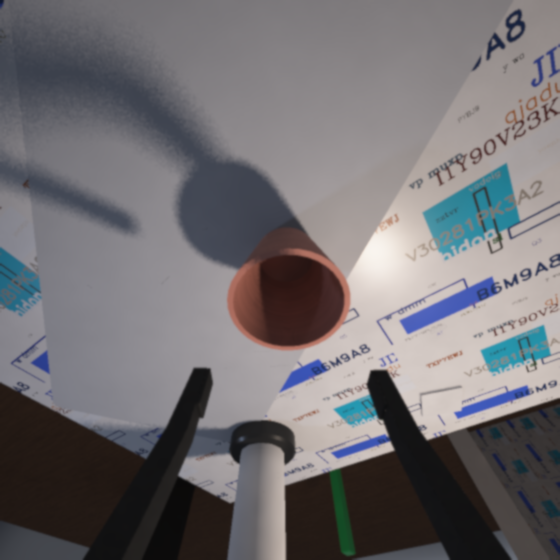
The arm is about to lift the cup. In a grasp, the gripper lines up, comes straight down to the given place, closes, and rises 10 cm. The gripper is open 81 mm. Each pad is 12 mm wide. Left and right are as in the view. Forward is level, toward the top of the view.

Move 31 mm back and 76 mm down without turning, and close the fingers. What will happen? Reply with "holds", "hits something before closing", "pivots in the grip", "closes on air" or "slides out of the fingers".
closes on air
